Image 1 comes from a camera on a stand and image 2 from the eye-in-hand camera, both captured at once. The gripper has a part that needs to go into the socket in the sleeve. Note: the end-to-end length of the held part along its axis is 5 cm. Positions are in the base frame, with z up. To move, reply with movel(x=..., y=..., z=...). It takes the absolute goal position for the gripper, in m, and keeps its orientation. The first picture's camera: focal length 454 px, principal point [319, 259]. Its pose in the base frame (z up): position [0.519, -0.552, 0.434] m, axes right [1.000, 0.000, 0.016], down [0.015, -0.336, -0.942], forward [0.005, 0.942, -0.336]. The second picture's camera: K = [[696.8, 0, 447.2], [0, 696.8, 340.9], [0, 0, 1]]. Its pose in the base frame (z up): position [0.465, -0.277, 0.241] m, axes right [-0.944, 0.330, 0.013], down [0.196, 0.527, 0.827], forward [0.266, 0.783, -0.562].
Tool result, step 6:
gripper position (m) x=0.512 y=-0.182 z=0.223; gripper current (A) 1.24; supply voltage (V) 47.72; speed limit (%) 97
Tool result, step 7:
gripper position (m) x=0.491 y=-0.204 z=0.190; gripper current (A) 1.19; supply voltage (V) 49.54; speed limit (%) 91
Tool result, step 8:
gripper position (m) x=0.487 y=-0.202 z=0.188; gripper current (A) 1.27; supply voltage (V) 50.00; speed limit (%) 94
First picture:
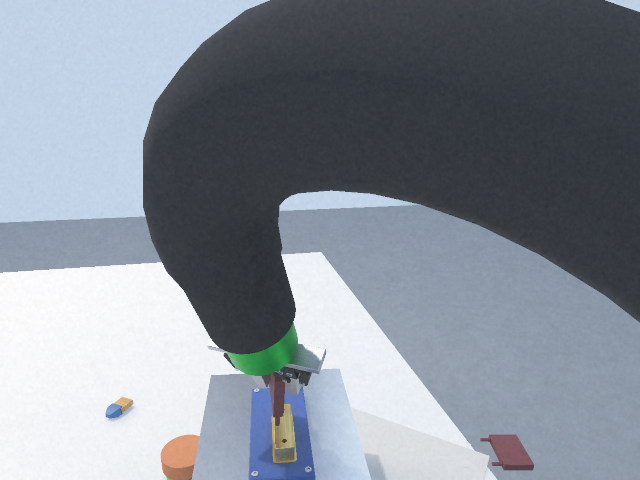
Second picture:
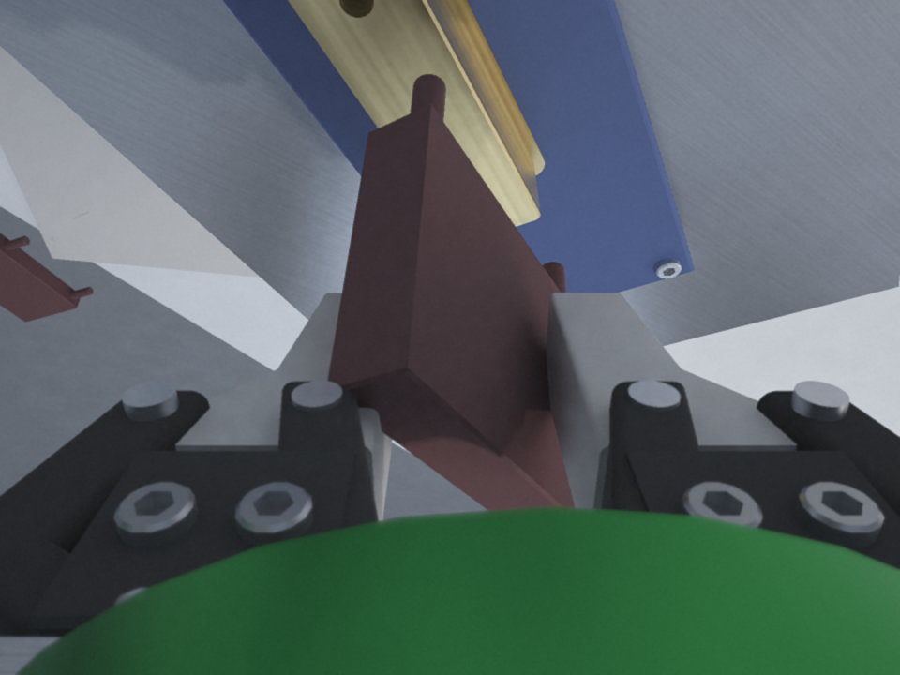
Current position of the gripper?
x=0.487 y=-0.202 z=0.188
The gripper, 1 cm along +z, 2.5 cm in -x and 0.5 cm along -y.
movel(x=0.462, y=-0.207, z=0.198)
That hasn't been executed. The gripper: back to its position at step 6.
movel(x=0.512, y=-0.182, z=0.223)
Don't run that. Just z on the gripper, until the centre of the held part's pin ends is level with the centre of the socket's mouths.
movel(x=0.487, y=-0.202, z=0.178)
